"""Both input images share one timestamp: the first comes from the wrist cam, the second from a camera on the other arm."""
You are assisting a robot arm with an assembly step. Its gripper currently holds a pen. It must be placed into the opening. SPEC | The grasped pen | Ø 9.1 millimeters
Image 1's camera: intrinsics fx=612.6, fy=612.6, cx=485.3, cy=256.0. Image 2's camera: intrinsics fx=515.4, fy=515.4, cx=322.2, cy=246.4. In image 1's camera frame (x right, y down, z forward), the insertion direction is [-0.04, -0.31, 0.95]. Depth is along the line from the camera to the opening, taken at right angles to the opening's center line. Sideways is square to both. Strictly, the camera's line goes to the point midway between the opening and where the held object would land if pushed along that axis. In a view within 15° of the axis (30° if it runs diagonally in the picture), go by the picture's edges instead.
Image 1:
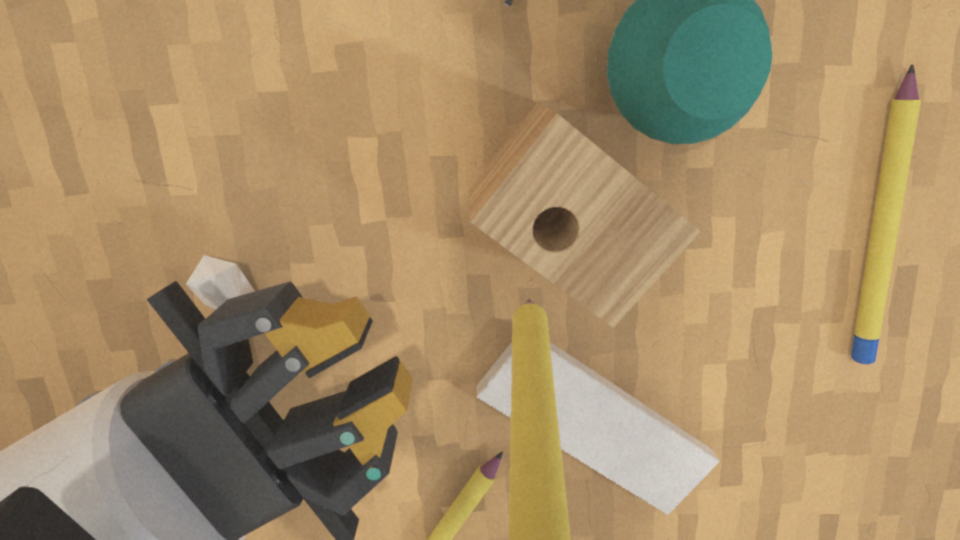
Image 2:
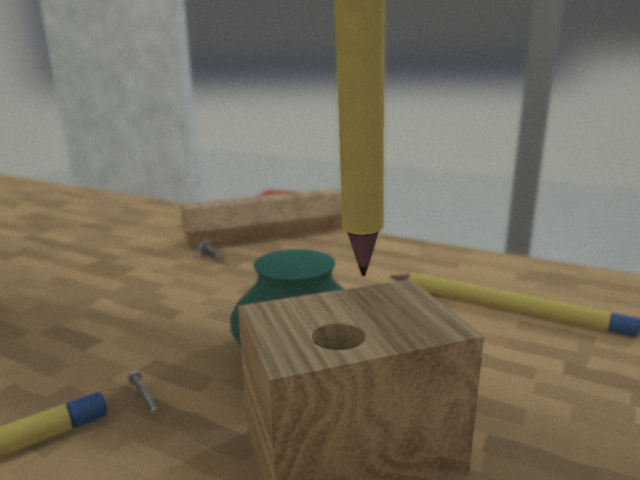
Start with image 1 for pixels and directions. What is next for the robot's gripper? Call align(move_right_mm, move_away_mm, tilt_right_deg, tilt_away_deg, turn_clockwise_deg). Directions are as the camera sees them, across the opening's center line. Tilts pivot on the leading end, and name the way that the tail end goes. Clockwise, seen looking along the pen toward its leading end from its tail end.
align(15.2, -8.3, 5, 1, 0)
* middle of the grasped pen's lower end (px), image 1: (529, 300)
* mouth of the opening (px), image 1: (555, 229)
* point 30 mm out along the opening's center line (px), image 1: (572, 260)
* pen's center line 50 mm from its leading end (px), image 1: (533, 398)
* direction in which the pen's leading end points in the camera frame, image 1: [0.05, -0.33, 0.94]
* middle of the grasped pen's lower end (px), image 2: (363, 275)
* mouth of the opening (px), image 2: (338, 335)
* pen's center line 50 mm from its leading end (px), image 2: (360, 41)
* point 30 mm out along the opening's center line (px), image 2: (337, 231)
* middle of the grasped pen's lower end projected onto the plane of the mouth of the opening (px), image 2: (361, 368)
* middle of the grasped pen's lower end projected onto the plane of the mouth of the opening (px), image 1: (520, 271)
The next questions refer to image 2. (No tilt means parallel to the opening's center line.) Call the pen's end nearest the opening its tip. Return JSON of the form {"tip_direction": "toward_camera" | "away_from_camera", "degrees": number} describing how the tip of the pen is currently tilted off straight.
{"tip_direction": "away_from_camera", "degrees": 5}
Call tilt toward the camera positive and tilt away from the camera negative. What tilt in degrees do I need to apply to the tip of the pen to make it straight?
+5°
